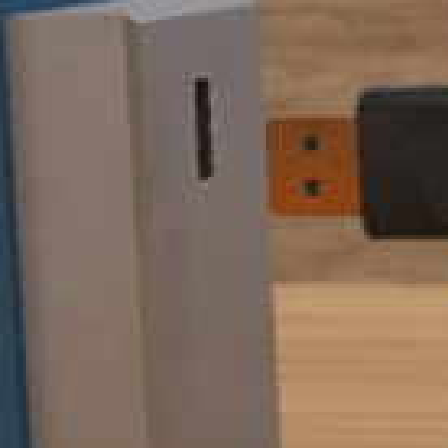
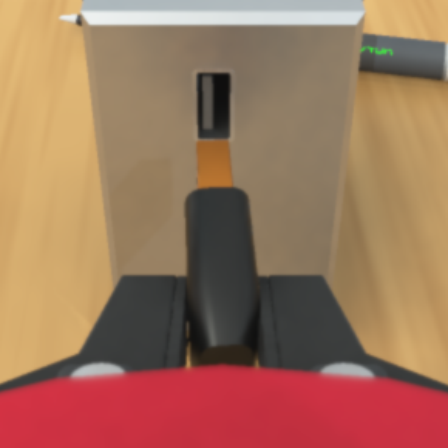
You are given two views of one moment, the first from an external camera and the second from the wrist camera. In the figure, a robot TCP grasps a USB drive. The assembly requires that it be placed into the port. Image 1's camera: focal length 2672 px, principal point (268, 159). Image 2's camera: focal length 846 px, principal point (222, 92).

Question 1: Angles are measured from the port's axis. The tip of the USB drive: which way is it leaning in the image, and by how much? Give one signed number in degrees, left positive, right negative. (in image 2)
3°
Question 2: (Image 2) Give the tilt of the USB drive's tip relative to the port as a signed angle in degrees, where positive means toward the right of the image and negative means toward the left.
-3°
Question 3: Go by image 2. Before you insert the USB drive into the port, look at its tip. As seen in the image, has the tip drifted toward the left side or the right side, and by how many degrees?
The left side, 3 degrees
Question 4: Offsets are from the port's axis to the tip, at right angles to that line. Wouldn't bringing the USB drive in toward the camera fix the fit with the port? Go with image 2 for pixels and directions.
Yes
